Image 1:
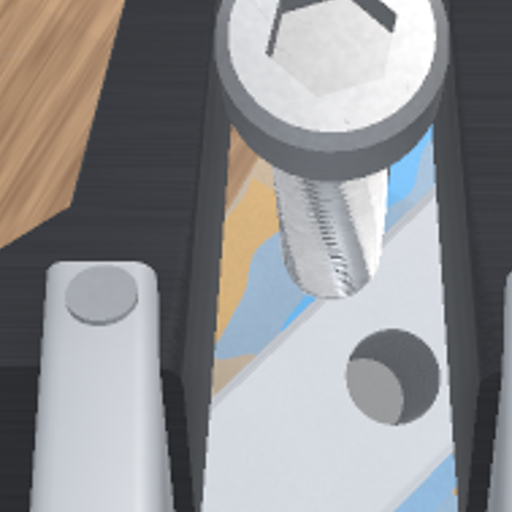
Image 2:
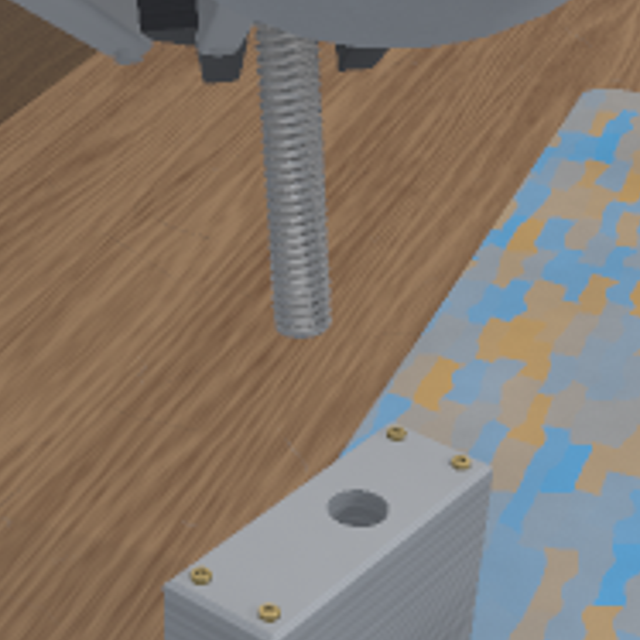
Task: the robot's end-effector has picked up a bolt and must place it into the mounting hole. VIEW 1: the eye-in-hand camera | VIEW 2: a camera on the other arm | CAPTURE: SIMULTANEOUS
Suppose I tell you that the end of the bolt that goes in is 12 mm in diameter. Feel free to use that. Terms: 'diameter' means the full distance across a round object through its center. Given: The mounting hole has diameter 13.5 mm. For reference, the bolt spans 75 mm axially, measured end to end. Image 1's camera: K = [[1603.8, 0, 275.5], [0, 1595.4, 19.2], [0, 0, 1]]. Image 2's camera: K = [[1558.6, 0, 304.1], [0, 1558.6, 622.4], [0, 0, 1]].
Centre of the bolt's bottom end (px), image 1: (330,253)
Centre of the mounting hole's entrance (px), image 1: (393,376)
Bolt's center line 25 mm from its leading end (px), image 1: (331,199)
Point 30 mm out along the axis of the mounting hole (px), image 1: (420,356)
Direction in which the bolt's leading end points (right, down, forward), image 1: [0.03, 0.37, 0.93]
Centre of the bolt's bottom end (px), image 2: (302,326)
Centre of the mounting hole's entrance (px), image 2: (358,508)
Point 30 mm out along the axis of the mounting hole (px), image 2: (366,390)
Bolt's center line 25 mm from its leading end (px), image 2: (296,209)
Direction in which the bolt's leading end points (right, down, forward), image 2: [0.05, 0.80, 0.60]
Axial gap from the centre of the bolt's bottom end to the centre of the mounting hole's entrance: 38.9 mm
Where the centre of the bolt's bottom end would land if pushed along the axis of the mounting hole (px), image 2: (297,480)
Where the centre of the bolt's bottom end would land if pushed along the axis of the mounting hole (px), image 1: (310,295)

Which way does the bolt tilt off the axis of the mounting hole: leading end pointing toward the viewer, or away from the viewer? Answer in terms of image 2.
Toward

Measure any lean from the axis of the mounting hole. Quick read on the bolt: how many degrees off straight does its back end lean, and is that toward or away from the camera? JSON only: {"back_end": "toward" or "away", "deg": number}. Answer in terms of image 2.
{"back_end": "away", "deg": 3}

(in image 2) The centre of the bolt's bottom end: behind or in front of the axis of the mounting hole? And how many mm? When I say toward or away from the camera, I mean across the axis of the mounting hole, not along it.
9.1 mm behind

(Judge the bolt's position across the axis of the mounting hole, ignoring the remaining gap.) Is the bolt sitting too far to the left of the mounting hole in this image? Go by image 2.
Yes

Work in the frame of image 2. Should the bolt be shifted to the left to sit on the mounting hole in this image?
No

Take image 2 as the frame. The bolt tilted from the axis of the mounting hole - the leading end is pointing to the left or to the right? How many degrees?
5 degrees right
